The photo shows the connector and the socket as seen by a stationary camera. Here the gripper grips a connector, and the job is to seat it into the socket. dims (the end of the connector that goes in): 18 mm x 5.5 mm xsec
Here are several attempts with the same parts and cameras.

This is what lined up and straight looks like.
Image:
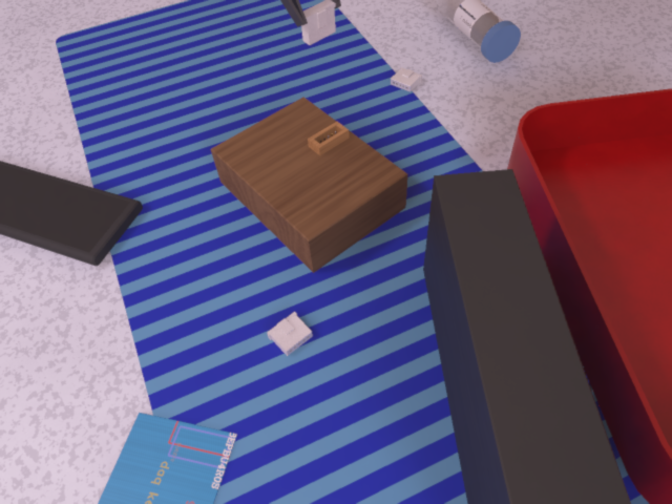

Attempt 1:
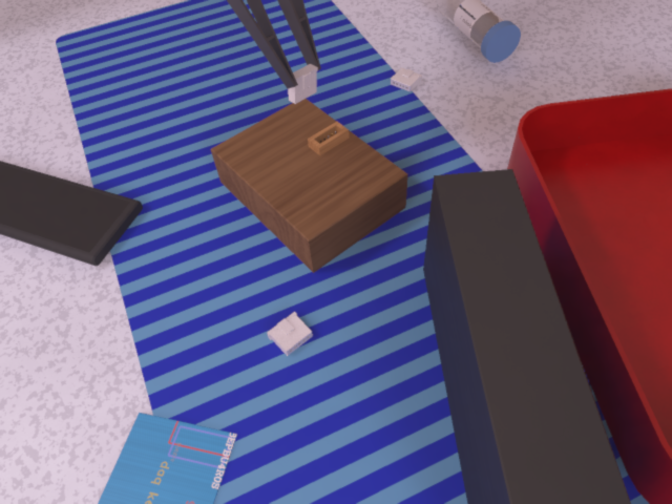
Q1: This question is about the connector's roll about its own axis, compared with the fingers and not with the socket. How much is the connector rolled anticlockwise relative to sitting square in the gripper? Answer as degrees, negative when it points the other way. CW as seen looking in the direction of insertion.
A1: -8

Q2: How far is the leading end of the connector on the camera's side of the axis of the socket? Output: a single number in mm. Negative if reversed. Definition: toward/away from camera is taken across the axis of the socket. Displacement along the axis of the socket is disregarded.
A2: -2.0

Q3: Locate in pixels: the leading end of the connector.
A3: [302, 96]

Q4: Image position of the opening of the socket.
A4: [328, 134]

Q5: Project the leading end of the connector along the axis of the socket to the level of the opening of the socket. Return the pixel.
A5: [307, 134]

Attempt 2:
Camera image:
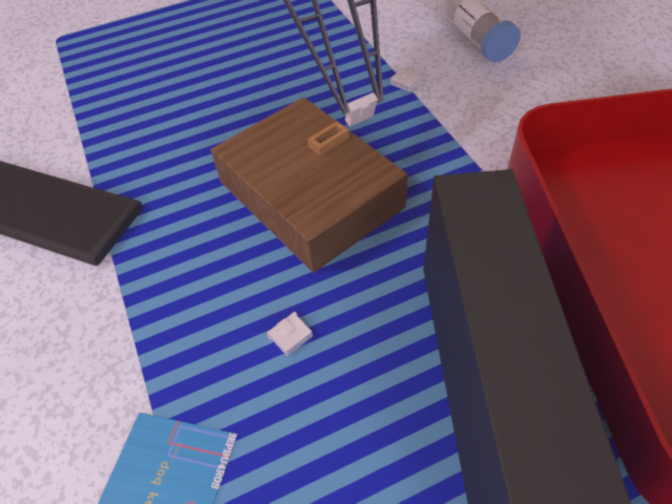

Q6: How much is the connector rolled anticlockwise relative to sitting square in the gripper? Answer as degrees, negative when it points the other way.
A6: 11

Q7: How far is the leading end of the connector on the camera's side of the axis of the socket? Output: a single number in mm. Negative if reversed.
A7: -11.1

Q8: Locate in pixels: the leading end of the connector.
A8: [359, 118]

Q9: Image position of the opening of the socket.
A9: [328, 134]

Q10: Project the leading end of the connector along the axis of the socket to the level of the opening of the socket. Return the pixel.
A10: [359, 120]

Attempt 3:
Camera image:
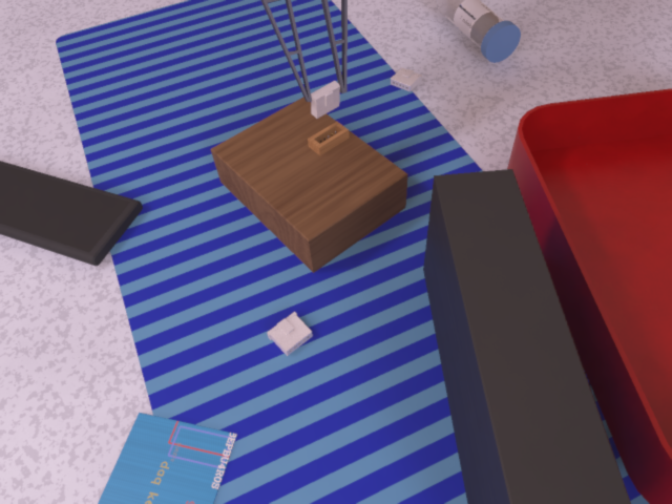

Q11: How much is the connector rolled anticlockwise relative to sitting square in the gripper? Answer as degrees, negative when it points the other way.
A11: 22

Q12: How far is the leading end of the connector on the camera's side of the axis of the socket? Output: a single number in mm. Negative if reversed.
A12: -9.6

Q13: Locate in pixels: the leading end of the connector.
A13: [325, 110]

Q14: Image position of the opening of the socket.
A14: [328, 134]

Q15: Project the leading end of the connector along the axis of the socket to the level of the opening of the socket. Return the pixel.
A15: [326, 124]

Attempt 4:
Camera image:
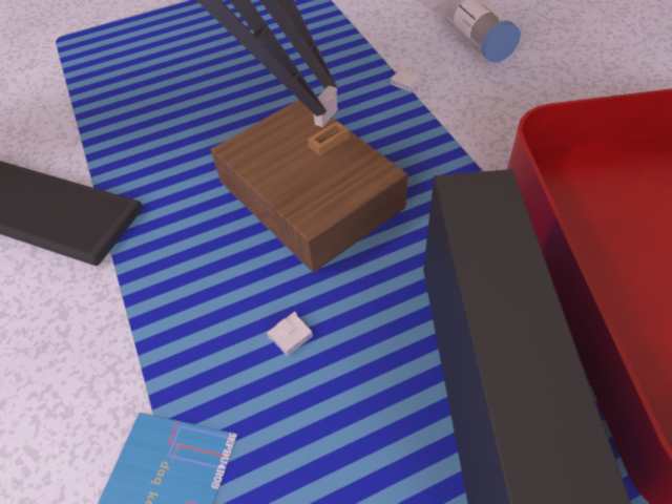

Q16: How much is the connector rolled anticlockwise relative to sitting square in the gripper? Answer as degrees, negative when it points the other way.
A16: -14

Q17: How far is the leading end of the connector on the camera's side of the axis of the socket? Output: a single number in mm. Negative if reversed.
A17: -2.3

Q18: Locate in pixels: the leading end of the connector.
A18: [326, 117]

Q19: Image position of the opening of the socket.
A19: [328, 134]

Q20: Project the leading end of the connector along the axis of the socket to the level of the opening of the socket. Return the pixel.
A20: [327, 132]

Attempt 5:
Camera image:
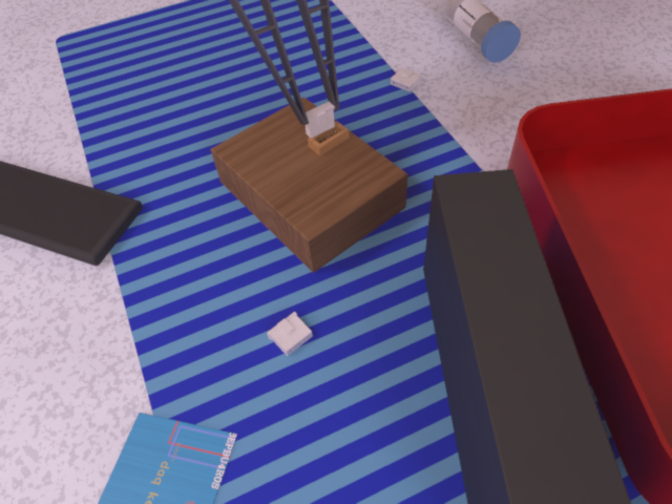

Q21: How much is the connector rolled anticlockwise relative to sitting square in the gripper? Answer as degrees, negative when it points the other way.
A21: 0

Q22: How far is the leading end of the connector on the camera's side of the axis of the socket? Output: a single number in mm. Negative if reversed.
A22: -4.2

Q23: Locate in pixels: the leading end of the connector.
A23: [320, 130]

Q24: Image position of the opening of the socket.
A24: [328, 134]

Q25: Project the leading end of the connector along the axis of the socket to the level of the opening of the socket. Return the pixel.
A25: [320, 130]

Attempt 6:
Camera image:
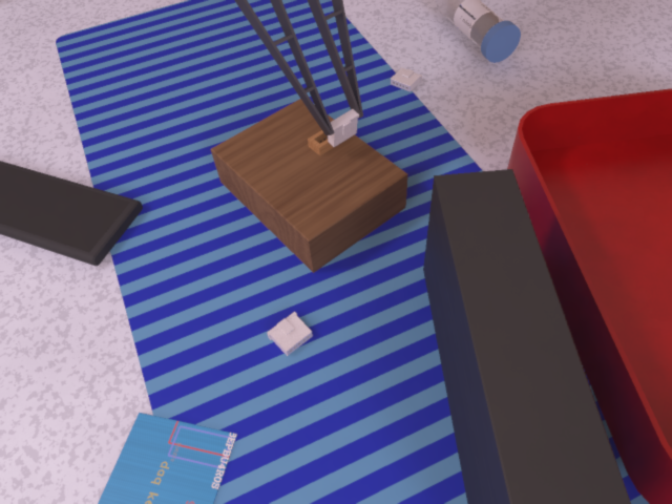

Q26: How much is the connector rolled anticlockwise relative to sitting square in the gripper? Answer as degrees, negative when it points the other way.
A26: 0

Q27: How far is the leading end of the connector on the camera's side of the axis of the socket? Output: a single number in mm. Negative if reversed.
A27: 9.8

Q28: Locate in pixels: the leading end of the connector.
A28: [342, 137]

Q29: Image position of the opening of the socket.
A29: [328, 134]

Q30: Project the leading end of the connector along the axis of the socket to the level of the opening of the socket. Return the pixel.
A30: [342, 143]

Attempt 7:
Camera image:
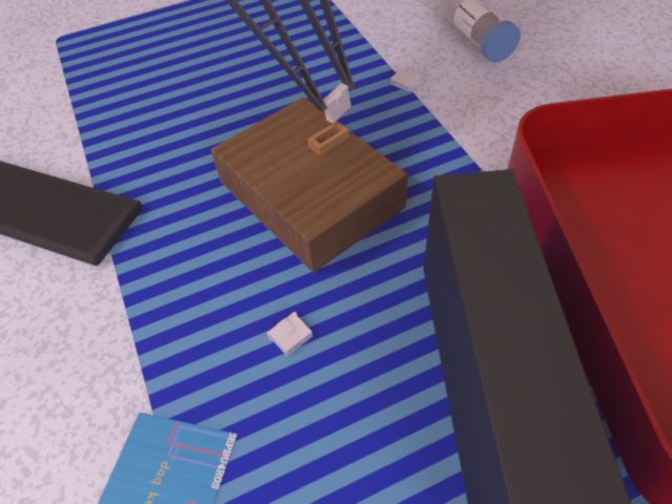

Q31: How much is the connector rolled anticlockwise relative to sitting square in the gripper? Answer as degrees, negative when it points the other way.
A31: 10

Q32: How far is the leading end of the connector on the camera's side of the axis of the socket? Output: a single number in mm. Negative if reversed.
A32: -14.0

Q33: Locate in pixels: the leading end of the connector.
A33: [339, 113]

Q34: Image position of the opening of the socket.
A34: [328, 134]

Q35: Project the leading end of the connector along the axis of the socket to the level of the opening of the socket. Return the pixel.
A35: [339, 118]
